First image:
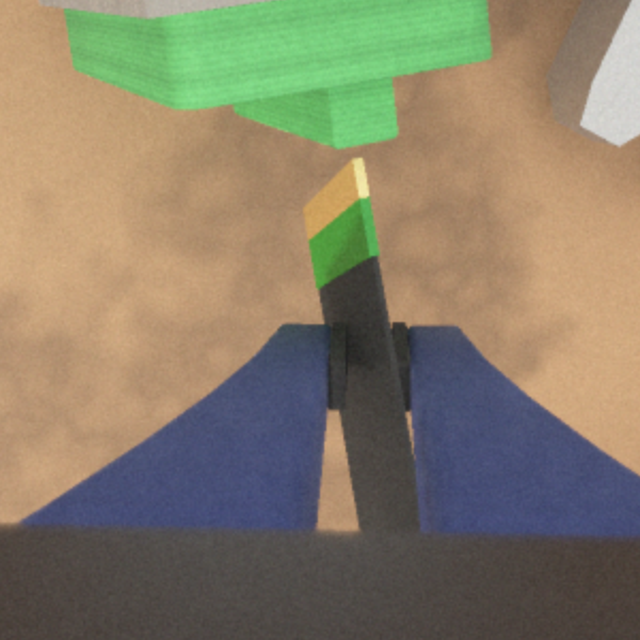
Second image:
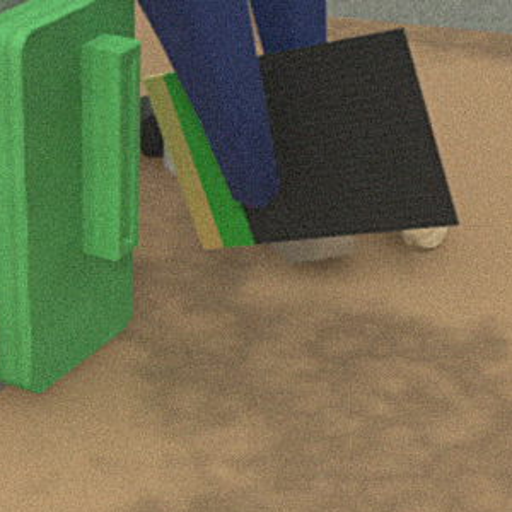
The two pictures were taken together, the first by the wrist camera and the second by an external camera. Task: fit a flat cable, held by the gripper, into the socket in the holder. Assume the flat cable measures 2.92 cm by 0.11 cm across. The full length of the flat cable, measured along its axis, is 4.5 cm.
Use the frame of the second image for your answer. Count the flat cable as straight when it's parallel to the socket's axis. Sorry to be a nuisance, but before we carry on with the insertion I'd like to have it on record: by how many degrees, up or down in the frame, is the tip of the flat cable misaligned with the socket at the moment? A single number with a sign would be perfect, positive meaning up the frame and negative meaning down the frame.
-16°
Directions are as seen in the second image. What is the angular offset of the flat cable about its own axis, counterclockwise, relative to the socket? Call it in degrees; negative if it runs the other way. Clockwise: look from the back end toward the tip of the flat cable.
+6
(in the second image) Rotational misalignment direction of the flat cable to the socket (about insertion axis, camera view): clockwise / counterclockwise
counterclockwise
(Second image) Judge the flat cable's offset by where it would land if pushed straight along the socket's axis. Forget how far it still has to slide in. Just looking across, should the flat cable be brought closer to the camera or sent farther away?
closer
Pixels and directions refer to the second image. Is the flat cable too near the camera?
No
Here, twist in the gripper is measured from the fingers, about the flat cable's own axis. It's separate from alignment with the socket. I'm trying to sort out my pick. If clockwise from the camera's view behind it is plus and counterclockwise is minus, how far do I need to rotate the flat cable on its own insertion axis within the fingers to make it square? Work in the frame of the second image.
-13°
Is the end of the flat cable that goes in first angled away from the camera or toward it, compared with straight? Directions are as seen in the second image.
away
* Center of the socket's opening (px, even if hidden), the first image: [308, 125]
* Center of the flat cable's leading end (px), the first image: [329, 185]
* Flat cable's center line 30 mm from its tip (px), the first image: [376, 455]
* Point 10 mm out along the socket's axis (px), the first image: [319, 214]
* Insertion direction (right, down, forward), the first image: [-0.13, -0.97, -0.21]
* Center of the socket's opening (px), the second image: [129, 154]
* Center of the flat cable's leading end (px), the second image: [175, 165]
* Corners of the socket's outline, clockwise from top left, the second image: [126, 62], [134, 58], [132, 239], [125, 245]
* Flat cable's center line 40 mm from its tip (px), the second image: [399, 133]
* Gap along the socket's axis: 7.2 mm
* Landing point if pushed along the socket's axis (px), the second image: [136, 155]
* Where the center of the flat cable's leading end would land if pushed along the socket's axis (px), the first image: [322, 122]
